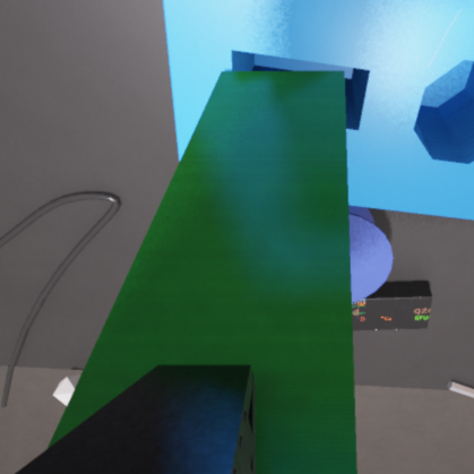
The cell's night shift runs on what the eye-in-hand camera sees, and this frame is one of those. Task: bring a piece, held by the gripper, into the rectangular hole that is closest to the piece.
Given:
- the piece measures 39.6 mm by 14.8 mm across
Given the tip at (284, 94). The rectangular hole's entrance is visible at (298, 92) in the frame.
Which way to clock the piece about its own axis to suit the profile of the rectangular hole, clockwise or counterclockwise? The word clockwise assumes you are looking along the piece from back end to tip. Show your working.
Across its tip, its midline runs from (225, 94) to (344, 93)
Matched to the rectangular hole, that would run from (224, 85) to (343, 102)
So it's rolled about 8° counterclockwise
=> Clockwise
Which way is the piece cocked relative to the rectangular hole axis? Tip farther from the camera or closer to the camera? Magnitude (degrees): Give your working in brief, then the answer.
If it were straight, the piece would be seen about 18° from end-on
It's seen about 24° from end-on
Its back end leans 24 - 18 = 6° farther from the camera, so its tip points closer to the camera
=> Closer, 6°
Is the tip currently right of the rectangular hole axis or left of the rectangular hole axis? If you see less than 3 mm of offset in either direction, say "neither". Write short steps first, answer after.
Tip at (284, 94), rectangular hole at (298, 92)
Gap along the axis ≈ 2.8 mm
Pushed straight in, it lands at (285, 91)
Its miss has a component of 13.7 px left
Scale that way ≈ 3.0 px/mm
Offset = 13.7 / 3.0 = 4.6 mm
=> Left
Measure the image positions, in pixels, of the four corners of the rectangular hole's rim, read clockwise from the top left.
(231, 49), (370, 70), (358, 130), (232, 113)
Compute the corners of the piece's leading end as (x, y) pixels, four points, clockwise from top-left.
(221, 71), (344, 70), (343, 115), (229, 115)
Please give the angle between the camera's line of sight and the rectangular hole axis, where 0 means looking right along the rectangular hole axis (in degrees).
18°
